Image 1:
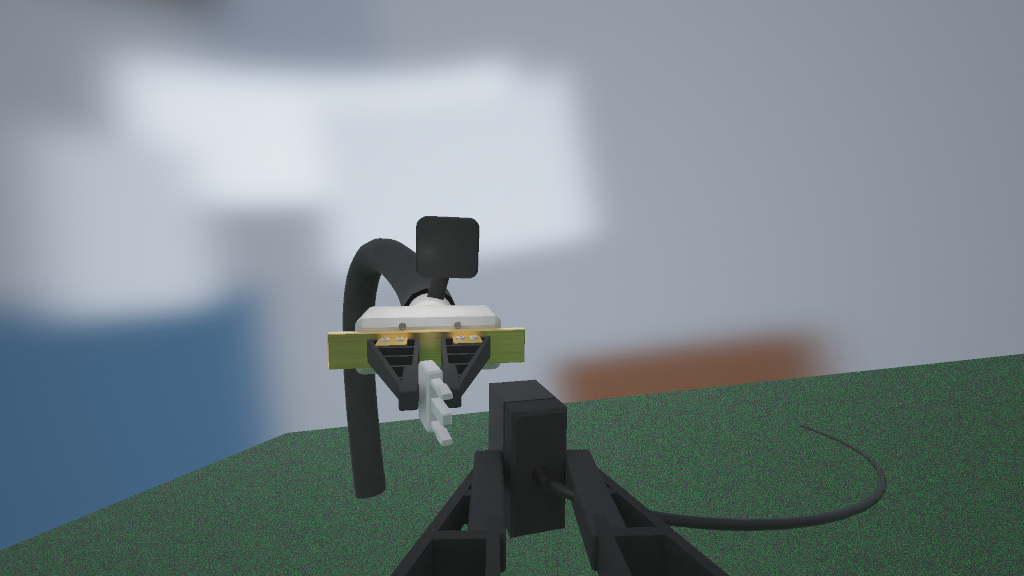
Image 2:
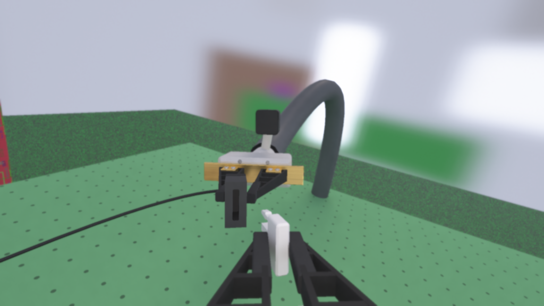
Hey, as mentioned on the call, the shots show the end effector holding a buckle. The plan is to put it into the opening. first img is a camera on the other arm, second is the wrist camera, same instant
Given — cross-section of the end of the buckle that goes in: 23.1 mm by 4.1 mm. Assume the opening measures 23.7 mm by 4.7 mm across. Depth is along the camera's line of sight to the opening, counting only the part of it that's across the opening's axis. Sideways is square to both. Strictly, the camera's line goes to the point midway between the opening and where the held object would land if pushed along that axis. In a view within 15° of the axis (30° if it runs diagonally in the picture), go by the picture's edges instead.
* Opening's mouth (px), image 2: (235, 205)
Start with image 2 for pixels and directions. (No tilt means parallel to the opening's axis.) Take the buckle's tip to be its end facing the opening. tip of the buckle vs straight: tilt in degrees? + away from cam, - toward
+2°
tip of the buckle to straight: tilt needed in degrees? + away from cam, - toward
-2°
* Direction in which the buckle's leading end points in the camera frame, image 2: [-0.31, -0.06, 0.95]
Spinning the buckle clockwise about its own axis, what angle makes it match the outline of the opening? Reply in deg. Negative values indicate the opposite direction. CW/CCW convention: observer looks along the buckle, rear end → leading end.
0
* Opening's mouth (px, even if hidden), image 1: (512, 433)
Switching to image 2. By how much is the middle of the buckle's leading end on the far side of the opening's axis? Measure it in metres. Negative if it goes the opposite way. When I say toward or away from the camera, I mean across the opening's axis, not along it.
0.007
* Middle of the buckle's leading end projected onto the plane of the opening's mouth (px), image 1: (458, 451)
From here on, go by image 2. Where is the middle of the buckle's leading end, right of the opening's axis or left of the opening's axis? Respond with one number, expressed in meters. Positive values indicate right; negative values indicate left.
0.017
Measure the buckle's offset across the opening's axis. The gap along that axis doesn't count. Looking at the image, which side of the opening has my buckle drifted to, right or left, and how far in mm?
Right, 17 mm
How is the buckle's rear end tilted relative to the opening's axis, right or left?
Right
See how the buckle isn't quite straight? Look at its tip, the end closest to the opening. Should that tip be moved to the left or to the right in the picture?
Right
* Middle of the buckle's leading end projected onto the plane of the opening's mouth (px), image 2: (259, 209)
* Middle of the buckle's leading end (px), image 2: (264, 225)
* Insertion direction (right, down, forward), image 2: [-0.16, -0.13, 0.98]
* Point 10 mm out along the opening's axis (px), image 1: (504, 421)
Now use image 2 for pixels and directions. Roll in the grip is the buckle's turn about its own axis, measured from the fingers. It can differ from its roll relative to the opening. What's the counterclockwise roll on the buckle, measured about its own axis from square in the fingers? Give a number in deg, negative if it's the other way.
0
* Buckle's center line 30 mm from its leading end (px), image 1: (427, 391)
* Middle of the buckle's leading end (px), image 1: (447, 419)
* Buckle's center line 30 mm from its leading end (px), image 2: (281, 247)
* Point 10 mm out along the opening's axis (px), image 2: (235, 210)
